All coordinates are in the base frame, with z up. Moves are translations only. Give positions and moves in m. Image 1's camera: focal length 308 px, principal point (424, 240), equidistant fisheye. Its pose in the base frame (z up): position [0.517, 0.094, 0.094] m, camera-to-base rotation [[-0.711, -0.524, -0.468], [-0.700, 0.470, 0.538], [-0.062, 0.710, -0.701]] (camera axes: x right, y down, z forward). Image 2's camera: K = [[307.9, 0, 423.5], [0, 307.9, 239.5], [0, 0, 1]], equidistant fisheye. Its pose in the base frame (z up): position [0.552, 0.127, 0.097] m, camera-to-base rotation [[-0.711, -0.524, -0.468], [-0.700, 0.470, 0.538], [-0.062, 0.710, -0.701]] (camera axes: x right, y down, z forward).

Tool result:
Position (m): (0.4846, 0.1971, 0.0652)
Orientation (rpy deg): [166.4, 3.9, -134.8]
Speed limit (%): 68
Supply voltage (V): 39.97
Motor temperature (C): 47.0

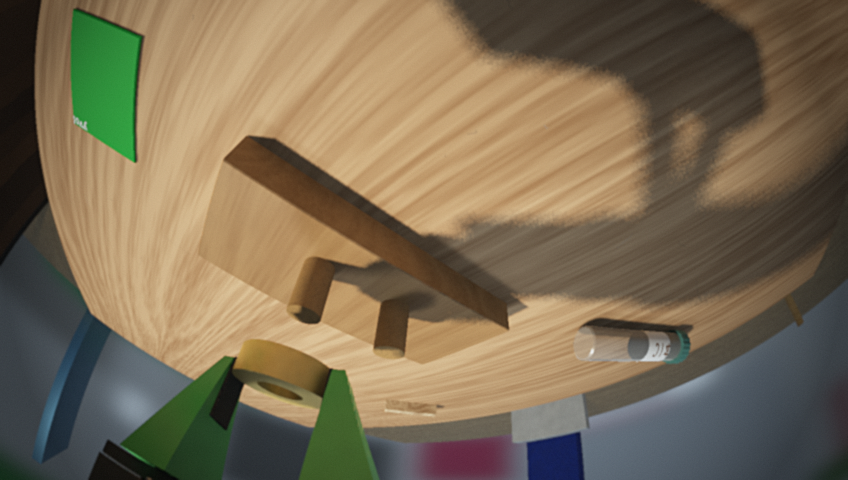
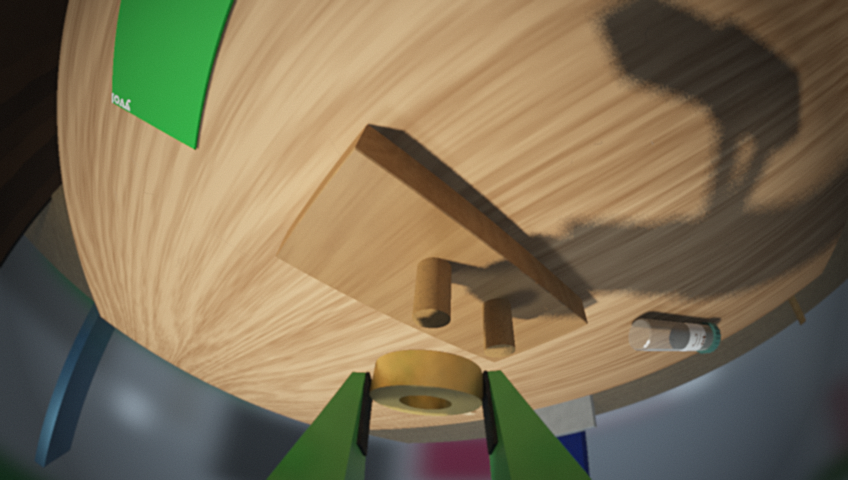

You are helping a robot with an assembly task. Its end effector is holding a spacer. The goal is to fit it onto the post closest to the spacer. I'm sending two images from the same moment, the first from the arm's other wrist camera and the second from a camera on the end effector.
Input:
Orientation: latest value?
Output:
[166.4, 3.9, -134.8]

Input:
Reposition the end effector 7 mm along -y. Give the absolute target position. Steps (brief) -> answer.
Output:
Now at (0.4846, 0.1971, 0.0652)
Move by (0.0000, -0.0070, 0.0000)
x: 0.4846 + 0.0000 = 0.4846
y: 0.1971 - 0.0070 = 0.1901
z: 0.0652 + 0.0000 = 0.0652
=> (0.4846, 0.1901, 0.0652)

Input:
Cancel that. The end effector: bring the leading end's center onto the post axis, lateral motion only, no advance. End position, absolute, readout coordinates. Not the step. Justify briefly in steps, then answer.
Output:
Now at (0.4846, 0.1971, 0.0652)
Move by (-0.0001, 0.0001, 0.0000)
x: 0.4846 - 0.0001 = 0.4845
y: 0.1971 + 0.0001 = 0.1972
z: 0.0652 + 0.0000 = 0.0652
=> (0.4845, 0.1972, 0.0652)
